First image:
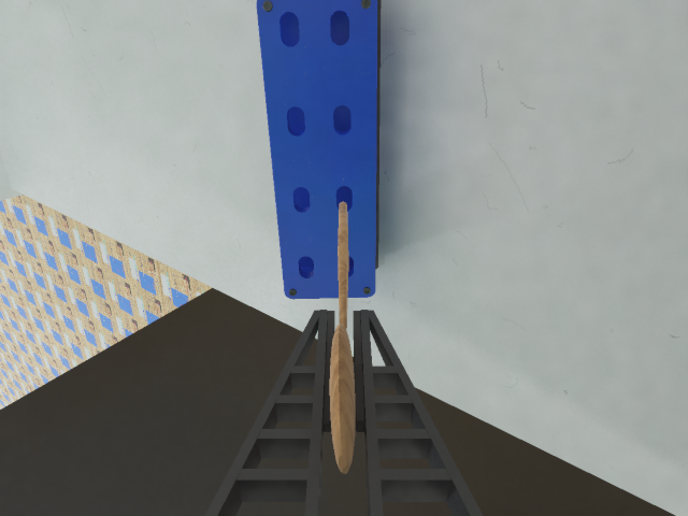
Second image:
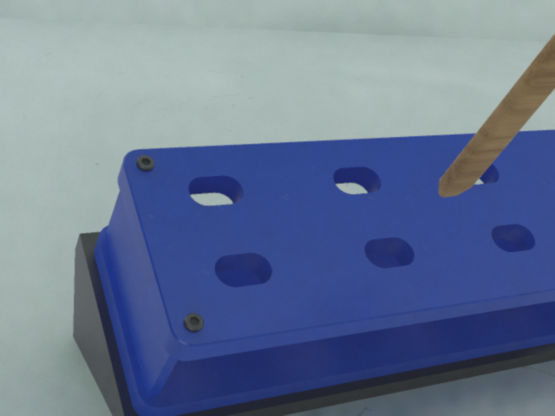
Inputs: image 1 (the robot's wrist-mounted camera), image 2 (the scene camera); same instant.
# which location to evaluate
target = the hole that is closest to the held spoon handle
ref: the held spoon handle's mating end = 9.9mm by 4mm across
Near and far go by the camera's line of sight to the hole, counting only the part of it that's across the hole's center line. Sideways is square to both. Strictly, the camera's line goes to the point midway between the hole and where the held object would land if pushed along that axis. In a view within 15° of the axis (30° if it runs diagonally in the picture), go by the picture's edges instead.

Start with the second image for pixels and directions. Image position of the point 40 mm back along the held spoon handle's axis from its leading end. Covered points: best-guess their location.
(539, 81)
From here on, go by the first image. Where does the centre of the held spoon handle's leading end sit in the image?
(343, 208)
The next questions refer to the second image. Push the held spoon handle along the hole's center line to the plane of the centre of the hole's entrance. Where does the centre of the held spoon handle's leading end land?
(401, 249)
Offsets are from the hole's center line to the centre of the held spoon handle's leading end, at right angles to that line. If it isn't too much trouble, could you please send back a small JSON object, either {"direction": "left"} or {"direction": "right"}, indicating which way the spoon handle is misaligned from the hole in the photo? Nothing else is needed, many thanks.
{"direction": "right"}
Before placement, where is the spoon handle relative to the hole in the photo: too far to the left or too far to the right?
It's too far to the right.
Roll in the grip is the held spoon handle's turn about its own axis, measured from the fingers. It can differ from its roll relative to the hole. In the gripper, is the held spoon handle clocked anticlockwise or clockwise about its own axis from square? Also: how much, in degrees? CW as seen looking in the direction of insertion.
Anticlockwise, 4°
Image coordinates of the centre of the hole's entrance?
(389, 252)
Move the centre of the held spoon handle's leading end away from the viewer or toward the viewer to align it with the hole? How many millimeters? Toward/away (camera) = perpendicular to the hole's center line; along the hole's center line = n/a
Toward, 3.4 mm
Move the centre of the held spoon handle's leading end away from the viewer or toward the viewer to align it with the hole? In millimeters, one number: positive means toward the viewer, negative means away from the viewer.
3.4
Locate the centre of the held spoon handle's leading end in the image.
(448, 192)
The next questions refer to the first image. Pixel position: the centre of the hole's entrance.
(344, 198)
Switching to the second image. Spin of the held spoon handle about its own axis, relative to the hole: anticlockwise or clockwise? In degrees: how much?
Anticlockwise, 3°
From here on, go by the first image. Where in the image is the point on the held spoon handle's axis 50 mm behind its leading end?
(343, 250)
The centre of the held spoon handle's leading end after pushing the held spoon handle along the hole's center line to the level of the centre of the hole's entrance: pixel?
(343, 192)
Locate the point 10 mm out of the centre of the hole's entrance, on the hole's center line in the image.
(344, 204)
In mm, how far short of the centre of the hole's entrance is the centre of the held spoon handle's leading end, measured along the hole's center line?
26.2 mm
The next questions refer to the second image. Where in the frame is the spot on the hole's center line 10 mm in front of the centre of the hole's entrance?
(406, 231)
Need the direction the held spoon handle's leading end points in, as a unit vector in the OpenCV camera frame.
[-0.33, 0.57, 0.76]
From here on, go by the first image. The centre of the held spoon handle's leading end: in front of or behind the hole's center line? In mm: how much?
In front, 3.9 mm
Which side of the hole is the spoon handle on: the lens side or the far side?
the lens side
